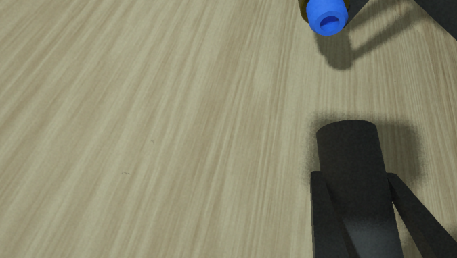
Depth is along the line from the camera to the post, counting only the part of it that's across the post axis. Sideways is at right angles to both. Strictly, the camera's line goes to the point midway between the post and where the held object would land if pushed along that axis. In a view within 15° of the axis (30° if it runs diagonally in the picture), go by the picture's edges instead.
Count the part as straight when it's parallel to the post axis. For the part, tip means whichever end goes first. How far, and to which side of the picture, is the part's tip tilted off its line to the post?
5° to the right

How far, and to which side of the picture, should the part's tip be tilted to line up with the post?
5° to the left

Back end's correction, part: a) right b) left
a

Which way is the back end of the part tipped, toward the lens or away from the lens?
Away from the lens

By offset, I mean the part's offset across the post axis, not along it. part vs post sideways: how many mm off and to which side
5.1 mm, left

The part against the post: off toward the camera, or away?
away

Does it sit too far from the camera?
Yes.

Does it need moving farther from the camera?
No.
